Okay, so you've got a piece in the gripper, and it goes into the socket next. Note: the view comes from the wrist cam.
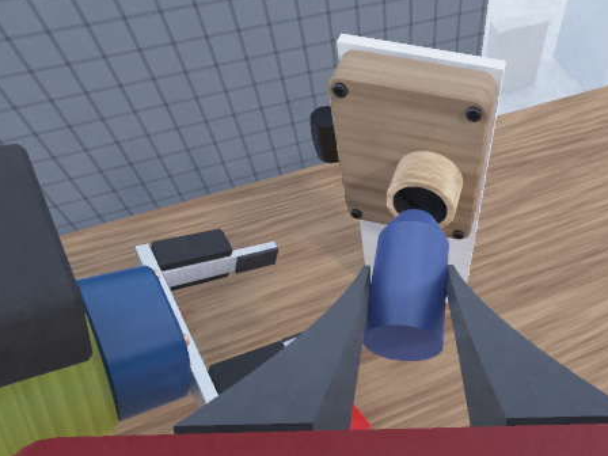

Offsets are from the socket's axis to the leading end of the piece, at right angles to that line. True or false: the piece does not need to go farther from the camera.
False
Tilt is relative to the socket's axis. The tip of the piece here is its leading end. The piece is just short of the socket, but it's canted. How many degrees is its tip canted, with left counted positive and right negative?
+9°
